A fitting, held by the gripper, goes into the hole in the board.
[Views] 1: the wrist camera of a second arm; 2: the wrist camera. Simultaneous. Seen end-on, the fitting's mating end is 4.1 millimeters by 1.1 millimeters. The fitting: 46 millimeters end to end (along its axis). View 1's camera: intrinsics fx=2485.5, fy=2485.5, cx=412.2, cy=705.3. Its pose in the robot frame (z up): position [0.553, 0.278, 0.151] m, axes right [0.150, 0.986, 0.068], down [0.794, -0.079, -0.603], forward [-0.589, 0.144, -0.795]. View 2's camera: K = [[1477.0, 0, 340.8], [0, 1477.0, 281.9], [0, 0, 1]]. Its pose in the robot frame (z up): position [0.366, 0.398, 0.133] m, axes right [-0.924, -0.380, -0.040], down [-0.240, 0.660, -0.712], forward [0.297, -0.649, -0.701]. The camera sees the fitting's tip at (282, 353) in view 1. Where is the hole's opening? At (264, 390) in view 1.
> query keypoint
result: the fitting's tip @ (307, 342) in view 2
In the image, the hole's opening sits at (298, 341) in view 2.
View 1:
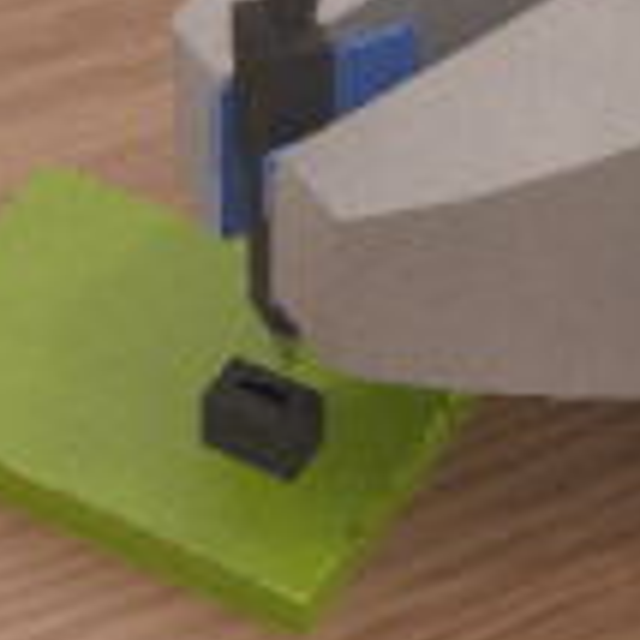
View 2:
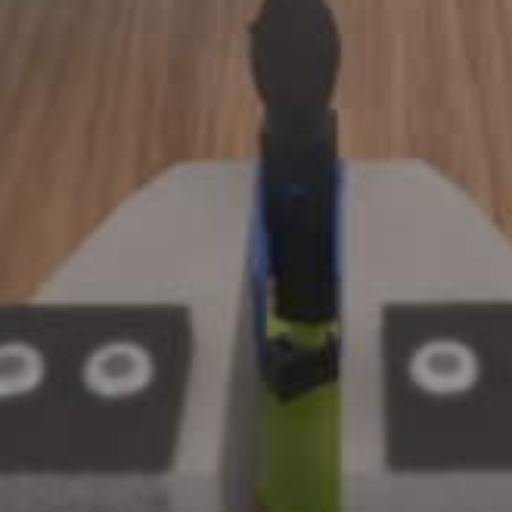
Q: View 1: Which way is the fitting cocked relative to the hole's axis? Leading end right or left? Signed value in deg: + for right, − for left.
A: +1
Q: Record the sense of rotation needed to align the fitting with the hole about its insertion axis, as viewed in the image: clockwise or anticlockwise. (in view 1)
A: anticlockwise
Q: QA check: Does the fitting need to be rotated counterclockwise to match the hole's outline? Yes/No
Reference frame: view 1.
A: Yes
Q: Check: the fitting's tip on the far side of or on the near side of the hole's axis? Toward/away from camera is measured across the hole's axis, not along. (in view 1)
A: far side
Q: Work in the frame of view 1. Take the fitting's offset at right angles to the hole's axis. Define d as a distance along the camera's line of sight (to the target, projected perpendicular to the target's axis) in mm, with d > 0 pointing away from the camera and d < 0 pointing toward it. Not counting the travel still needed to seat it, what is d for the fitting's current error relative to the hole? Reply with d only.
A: 2.1
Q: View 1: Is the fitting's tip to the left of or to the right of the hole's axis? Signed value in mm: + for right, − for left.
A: +1.3
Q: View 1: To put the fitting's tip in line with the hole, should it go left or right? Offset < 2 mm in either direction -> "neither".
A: neither
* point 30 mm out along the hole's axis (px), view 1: (273, 80)
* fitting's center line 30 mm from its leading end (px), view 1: (283, 32)
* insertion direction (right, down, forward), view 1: [-0.07, 0.60, 0.80]
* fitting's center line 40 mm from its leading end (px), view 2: (294, 41)
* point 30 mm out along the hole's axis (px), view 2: (279, 133)
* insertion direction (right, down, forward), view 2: [0.04, 0.71, 0.70]
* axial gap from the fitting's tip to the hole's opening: 2.1 mm
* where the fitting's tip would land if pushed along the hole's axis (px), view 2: (308, 355)
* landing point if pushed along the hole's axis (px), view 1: (282, 372)
